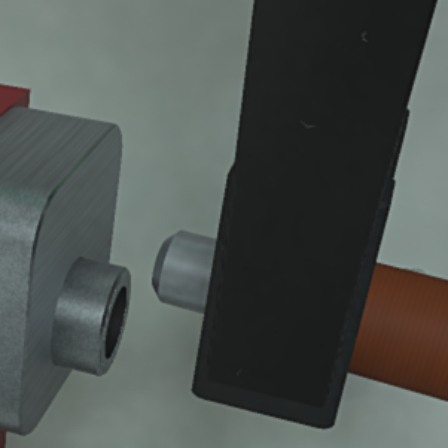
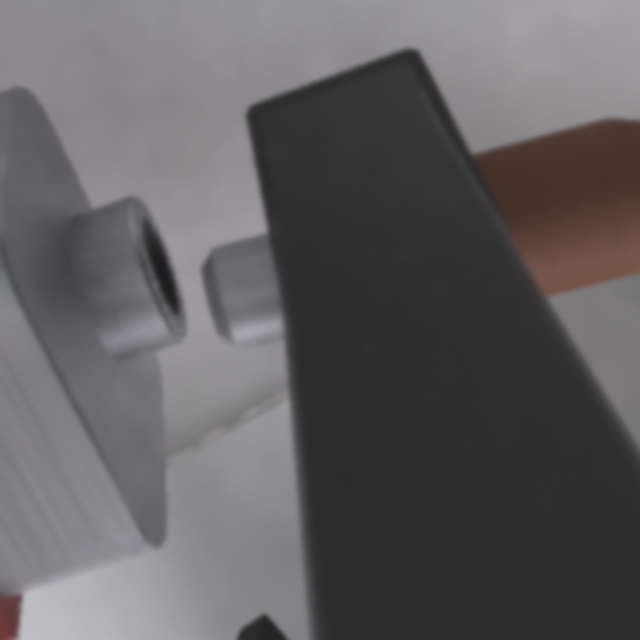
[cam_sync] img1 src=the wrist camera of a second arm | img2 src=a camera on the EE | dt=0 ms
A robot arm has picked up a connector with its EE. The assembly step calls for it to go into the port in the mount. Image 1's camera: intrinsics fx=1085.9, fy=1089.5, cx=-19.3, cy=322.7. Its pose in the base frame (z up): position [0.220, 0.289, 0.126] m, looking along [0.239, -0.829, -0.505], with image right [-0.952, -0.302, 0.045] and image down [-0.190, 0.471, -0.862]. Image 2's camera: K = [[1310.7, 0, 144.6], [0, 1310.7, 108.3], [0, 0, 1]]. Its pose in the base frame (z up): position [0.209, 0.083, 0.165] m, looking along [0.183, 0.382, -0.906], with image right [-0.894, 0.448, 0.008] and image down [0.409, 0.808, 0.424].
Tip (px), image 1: [161, 263]
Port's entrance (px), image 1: [115, 322]
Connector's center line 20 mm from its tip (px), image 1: [303, 301]
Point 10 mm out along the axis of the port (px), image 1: [182, 338]
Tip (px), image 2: [211, 303]
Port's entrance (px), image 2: [160, 267]
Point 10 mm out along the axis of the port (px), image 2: [249, 236]
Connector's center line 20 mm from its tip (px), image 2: [410, 250]
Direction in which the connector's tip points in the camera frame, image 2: [-0.96, 0.27, 0.11]
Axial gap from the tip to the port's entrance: 5.3 mm
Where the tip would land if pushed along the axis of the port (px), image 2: [160, 320]
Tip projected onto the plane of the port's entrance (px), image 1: [124, 255]

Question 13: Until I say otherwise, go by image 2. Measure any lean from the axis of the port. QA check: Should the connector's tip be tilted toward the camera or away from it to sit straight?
The tip should be tilted 3° away from the camera.

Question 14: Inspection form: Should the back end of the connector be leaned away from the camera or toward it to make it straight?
The back end should be leaned 3° toward the camera.

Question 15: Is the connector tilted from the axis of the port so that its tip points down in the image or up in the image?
Up

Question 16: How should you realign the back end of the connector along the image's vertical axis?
Tilt it up

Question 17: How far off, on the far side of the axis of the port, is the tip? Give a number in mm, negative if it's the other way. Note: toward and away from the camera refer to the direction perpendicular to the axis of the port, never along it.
-9.4
